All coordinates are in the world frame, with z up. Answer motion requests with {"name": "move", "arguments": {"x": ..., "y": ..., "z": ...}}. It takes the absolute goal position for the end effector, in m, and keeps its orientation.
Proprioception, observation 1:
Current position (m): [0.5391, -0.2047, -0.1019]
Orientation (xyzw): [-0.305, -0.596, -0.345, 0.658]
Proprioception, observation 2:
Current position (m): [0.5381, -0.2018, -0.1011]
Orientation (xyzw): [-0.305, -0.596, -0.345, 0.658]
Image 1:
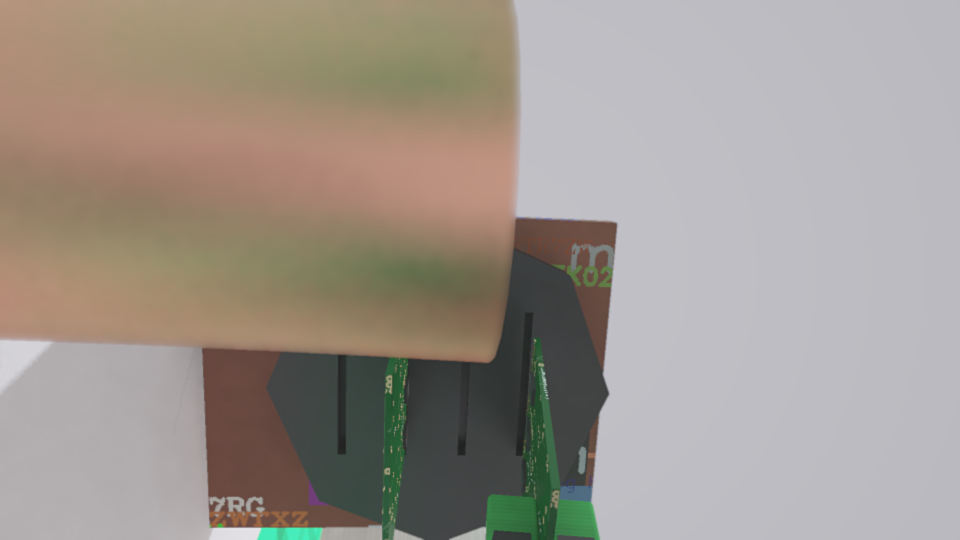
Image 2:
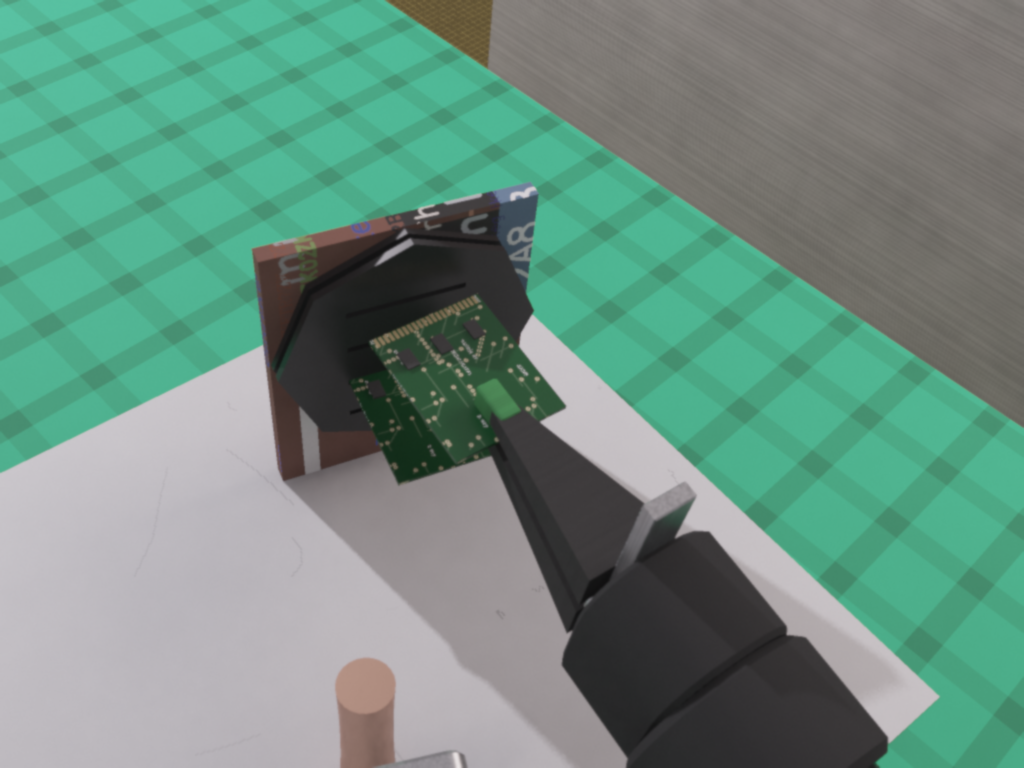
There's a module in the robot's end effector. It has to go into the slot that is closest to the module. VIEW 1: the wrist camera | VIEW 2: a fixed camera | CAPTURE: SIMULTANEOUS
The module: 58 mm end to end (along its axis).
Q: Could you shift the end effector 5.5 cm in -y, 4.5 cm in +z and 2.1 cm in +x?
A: {"name": "move", "arguments": {"x": 0.5591, "y": -0.2568, "z": -0.0561}}

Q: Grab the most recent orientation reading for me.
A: [-0.305, -0.596, -0.345, 0.658]

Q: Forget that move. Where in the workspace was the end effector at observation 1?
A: [0.5391, -0.2047, -0.1019]

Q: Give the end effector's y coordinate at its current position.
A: -0.2018
